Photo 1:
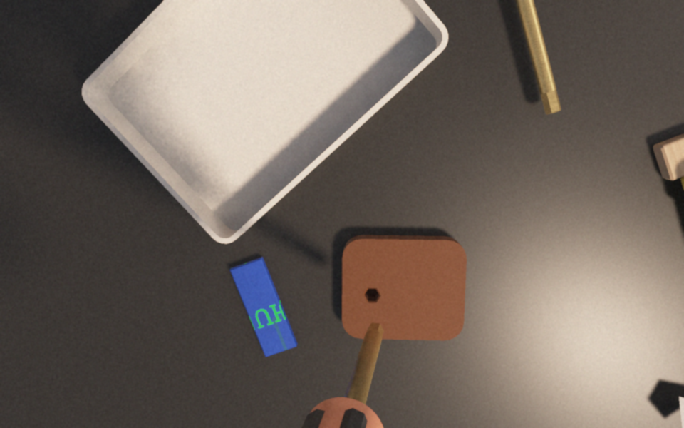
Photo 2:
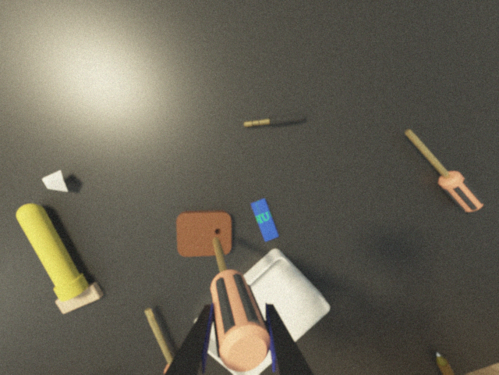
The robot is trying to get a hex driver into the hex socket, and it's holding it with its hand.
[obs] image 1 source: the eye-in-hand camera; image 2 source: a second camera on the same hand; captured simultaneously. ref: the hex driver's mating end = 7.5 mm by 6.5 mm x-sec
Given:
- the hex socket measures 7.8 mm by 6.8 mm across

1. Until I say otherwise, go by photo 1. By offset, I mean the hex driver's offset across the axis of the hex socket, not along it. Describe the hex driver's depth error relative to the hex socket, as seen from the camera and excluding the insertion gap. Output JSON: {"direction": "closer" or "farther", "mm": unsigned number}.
{"direction": "farther", "mm": 4.5}
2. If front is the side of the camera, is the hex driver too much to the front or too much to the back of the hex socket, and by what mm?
Too much to the back, 4.5 mm.
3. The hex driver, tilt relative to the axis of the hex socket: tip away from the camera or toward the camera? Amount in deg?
0.4 degrees away
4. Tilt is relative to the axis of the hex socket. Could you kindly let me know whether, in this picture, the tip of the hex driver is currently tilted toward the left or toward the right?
The tip is tilted toward the right.
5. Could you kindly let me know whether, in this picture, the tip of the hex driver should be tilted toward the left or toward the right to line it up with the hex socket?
The tip should be tilted toward the left.
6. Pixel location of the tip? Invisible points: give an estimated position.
(375,329)
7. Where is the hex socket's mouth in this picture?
(371,295)
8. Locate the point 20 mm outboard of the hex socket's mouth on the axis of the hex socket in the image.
(372,308)
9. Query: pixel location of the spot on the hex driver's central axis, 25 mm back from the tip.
(369,351)
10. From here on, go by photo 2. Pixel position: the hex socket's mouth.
(218,231)
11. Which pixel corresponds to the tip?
(216,239)
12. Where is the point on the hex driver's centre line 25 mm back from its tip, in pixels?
(218,249)
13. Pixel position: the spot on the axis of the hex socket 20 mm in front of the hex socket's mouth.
(217,237)
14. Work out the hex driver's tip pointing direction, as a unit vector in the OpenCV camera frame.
[-0.24, -0.15, 0.96]
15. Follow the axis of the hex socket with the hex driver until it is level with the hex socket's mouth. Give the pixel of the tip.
(216,228)
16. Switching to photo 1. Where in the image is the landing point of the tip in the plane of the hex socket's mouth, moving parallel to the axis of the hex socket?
(374,303)
